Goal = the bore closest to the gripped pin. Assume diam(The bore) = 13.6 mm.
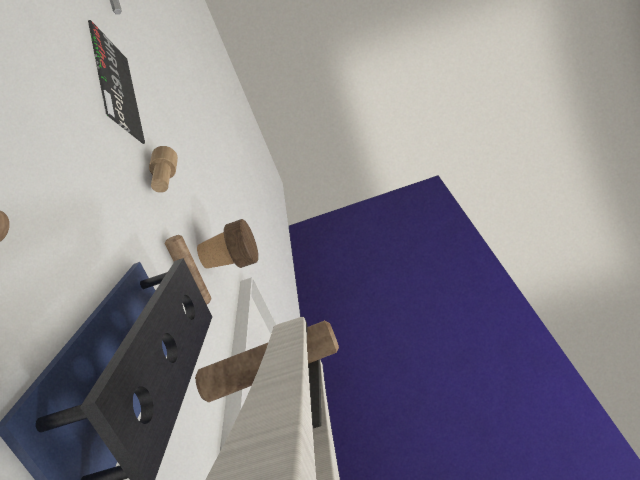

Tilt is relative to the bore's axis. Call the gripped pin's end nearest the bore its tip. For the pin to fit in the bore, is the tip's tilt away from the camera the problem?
No
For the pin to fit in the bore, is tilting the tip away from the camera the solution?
Yes
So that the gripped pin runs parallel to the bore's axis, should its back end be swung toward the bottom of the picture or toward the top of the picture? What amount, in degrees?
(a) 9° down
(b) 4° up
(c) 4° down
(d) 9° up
c
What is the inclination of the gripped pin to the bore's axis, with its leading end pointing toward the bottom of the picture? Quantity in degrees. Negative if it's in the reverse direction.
4
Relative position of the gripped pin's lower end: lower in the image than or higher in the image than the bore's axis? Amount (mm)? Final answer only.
0.1 mm higher
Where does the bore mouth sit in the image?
(143, 404)
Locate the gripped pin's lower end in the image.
(200, 387)
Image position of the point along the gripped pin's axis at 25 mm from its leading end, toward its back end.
(264, 361)
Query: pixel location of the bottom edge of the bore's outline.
(147, 423)
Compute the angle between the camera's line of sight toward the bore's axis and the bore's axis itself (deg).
60
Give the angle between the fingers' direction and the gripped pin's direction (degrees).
100
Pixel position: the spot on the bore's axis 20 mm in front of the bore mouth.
(193, 389)
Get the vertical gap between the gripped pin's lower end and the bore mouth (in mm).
23.1
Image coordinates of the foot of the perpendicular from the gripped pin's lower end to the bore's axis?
(200, 387)
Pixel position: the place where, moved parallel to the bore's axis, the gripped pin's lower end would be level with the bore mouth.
(142, 404)
